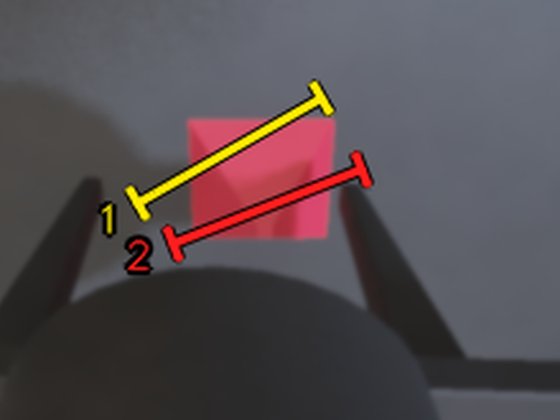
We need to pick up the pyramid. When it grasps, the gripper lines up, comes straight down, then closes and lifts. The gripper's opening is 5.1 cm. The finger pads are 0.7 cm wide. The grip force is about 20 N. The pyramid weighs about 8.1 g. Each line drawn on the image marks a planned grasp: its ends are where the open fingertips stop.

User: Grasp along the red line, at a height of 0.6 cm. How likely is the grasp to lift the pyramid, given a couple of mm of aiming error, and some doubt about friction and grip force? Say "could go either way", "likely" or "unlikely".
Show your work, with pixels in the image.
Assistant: Open fingertips: [173, 243] and [361, 169]
Way in: clear.
The fingers overlap it by 1.4 cm from their tips.
They meet a corner or a slope.
That's too steep for friction to hold.
Answer: unlikely
